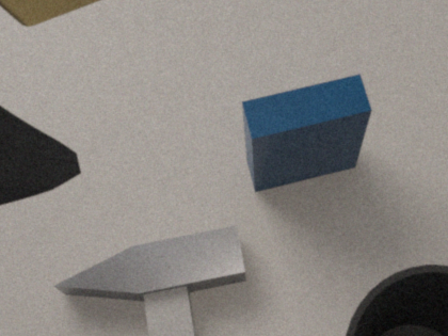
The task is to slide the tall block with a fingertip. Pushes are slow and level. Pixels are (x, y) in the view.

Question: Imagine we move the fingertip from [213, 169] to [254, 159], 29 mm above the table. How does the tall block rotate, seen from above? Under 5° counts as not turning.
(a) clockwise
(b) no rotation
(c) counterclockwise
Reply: b

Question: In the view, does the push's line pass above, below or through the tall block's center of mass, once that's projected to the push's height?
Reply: Through it

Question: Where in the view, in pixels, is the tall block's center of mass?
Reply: [303, 137]

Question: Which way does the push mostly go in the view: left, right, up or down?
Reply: right
